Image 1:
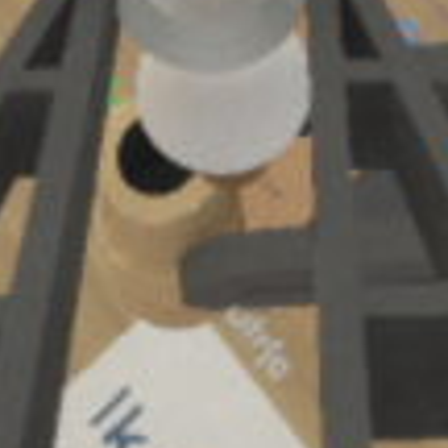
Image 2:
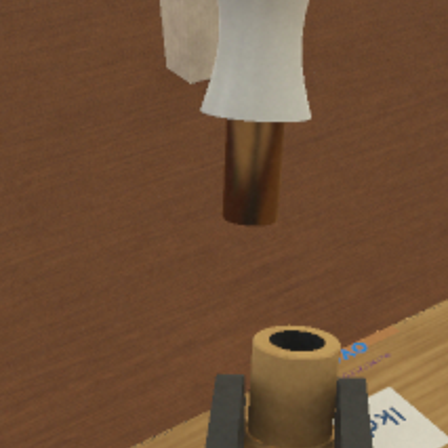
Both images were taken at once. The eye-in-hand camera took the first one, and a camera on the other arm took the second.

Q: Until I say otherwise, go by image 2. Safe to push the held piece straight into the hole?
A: Not yet. Move the held piece 9.9 mm right and 9.1 mm farther from the camera. Then push it straight in.
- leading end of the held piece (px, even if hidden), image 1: (231, 147)
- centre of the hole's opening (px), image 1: (158, 153)
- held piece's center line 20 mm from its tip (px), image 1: (223, 74)
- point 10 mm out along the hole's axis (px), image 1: (151, 123)
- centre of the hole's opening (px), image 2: (297, 340)
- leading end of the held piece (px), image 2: (250, 219)
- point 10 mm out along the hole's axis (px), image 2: (301, 290)
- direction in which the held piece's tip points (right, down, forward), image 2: [-0.07, 0.93, 0.37]
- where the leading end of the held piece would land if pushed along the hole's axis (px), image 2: (242, 355)
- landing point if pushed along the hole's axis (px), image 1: (240, 222)
